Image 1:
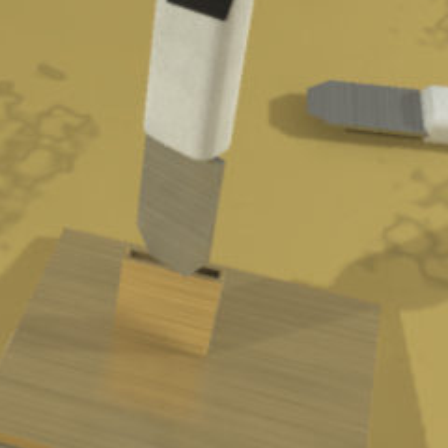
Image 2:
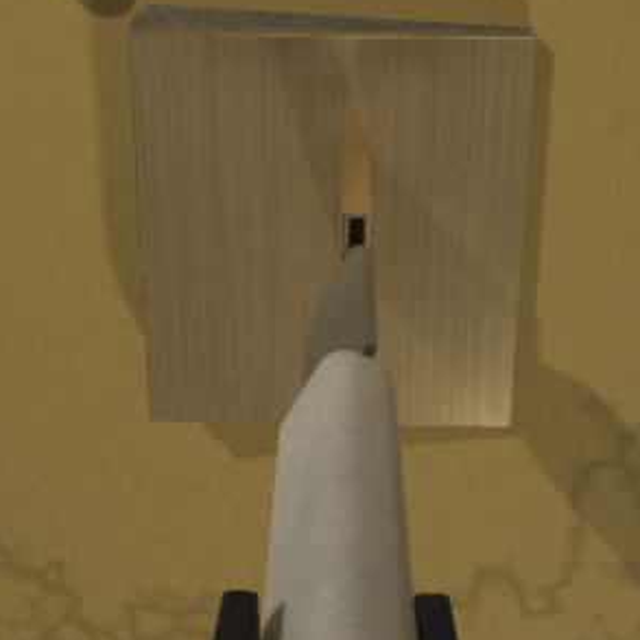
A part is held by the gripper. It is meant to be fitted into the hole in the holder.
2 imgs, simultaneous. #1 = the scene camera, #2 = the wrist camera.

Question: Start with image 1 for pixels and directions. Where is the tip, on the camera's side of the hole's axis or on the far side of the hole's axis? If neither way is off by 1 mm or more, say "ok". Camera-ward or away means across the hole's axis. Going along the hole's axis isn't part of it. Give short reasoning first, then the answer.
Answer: Image 1: tip at (169, 265), hole at (174, 263)
Image 2: tip at (338, 273), hole at (356, 272)
Let g be the gap along the axis, d the offset away from image 1's camera, and s the offset to the right in image 1
s ≈ -1.3 mm
In image 1 it looks -0.7 mm out along the axis: 0.77 g + 0.64 d = -0.7
In image 2 it looks -3.6 mm across the axis (right is positive): 1.0 d + 0.06 s = -3.6
Solving: g = 2.0 mm, d = -3.5 mm
Answer: camera's side
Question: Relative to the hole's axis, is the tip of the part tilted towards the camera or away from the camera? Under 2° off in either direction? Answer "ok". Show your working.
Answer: Tip at (169, 265)
50 mm back along its center line: (190, 106)
If it were straight, that would be at (197, 107)
The difference has a component of 0.6 px away from the camera
At about 2.2 px/mm, that's 0.6 / 2.2 = 0.3 mm
Its back end leans asin(0.3 / 50) = 0° that way
Answer: ok
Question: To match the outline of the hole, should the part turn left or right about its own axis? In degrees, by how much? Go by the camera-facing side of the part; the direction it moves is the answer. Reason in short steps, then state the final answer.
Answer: Across its tip, its midline runs from (151, 254) to (187, 276)
Matched to the hole, that would run from (145, 260) to (192, 270)
So it's rolled about 28° left
Answer: right, 28°
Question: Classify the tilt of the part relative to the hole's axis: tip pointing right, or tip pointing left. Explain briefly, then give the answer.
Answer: Tip at (169, 265)
50 mm back along its center line: (190, 106)
If it were straight, that would be at (197, 107)
The difference has a component of 7.9 px left
At about 4.23 px/mm, that's 7.9 / 4.23 = 1.9 mm
Its back end leans asin(1.9 / 50) = 2° that way, so its tip points right
Answer: right
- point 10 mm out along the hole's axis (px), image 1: (179, 235)
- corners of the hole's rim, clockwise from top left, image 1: (131, 249), (220, 271), (218, 278), (128, 256)
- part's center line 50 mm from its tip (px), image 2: (337, 447)
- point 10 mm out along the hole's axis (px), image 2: (356, 301)
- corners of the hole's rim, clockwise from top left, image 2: (349, 217), (365, 217), (363, 326), (347, 325)
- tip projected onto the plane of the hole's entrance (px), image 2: (338, 268)
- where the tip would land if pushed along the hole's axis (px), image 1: (168, 271)
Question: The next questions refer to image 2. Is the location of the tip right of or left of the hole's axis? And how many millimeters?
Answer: left, 3.6 mm
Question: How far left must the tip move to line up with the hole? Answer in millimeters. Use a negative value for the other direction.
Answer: -3.6
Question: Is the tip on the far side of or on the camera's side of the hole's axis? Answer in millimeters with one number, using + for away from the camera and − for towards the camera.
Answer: -1.0
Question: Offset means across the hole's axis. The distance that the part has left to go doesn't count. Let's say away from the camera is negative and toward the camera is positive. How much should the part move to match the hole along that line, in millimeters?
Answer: -1.0 mm
